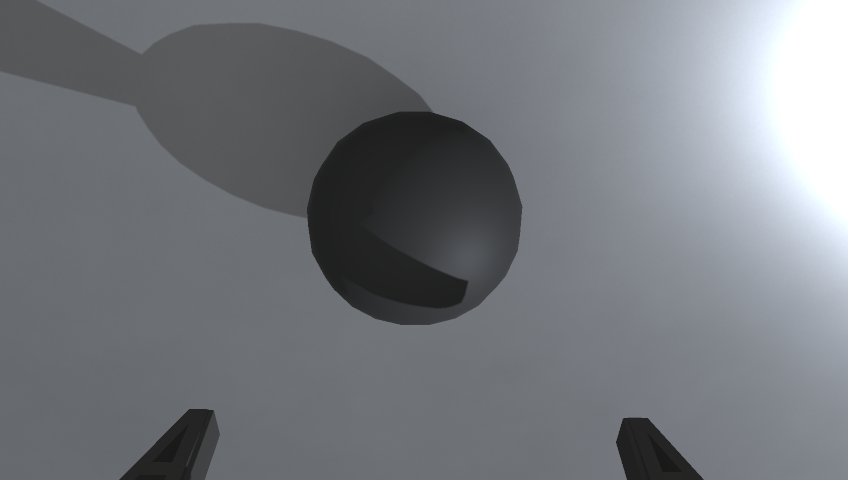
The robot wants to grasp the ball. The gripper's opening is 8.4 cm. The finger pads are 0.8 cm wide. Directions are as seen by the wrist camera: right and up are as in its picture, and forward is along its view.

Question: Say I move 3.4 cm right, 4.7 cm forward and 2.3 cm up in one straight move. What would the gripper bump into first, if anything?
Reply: The ball

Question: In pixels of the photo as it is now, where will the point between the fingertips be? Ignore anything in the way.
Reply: (538, 294)

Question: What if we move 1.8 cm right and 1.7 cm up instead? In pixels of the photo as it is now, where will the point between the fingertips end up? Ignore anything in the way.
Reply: (504, 344)
